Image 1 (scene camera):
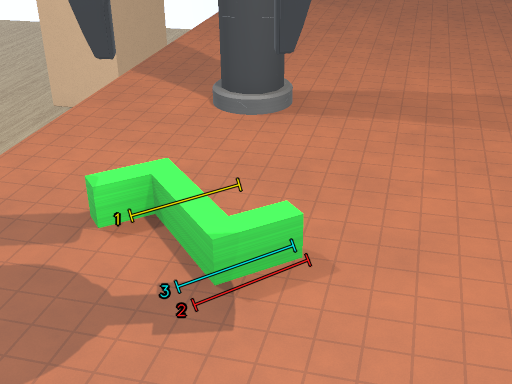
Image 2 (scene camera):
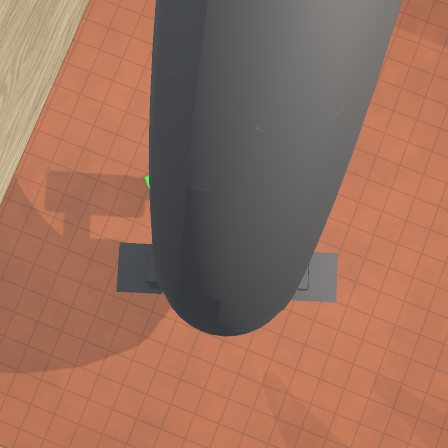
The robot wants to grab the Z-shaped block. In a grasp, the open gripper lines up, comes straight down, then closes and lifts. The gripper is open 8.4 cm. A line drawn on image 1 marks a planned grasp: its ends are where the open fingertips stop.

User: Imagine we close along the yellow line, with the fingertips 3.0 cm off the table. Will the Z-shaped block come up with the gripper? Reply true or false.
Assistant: true

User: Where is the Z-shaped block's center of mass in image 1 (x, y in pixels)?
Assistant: (188, 214)
